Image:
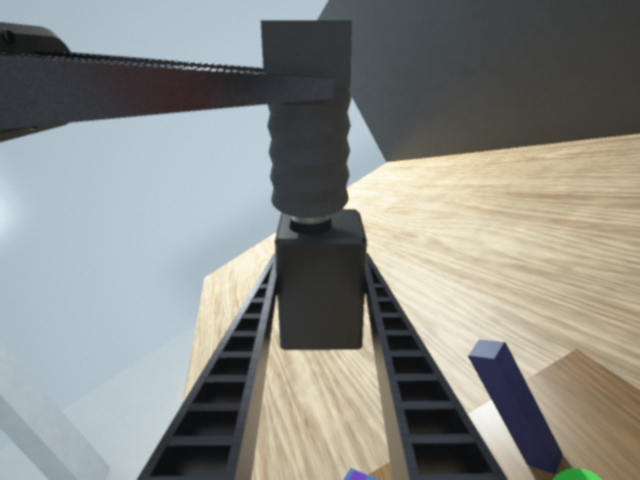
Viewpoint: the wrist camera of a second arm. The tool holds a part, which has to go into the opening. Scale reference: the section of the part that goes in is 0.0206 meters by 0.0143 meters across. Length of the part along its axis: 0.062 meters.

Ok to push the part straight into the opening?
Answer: Yes. It's lined up and straight, so push it straight in.
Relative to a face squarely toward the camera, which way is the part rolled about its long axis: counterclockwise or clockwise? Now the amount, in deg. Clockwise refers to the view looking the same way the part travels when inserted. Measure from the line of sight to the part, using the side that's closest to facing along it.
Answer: clockwise, 1°
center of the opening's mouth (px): (310, 223)
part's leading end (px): (310, 214)
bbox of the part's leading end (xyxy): [291, 205, 329, 223]
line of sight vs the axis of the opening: 68°
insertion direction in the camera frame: [0.00, 0.92, 0.39]
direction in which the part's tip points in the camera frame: [0.00, 0.92, 0.39]
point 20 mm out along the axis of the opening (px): (309, 170)
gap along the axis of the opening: 0.0036 m
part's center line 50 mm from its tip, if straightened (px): (308, 66)
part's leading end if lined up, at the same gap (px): (310, 214)
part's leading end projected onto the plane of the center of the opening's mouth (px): (310, 223)
